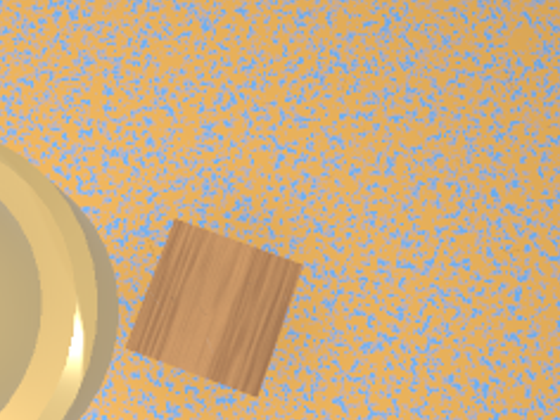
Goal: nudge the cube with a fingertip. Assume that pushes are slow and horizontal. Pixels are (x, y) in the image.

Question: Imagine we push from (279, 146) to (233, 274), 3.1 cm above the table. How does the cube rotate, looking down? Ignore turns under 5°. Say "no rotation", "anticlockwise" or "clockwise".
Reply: no rotation
